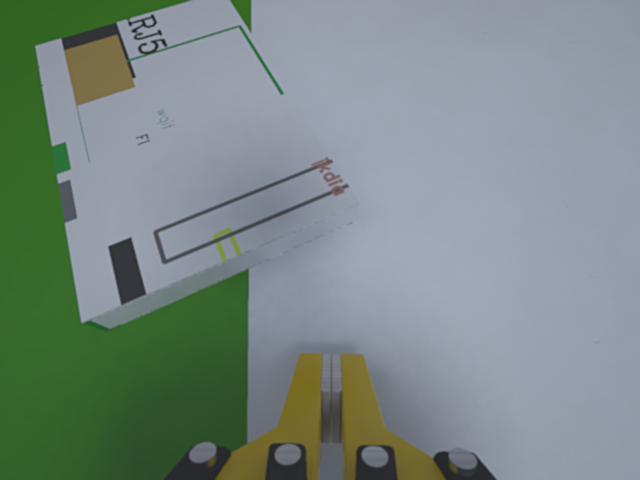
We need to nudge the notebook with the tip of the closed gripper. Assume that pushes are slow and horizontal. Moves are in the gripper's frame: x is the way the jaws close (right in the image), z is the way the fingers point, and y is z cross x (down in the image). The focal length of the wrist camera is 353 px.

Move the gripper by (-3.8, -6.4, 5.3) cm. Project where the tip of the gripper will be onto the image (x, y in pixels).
(236, 154)

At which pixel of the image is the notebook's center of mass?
(177, 123)

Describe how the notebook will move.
It slides, and turns counterclockwise by about 5° (seen from above).

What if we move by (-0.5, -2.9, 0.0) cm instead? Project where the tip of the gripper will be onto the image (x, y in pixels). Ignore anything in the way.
(314, 282)
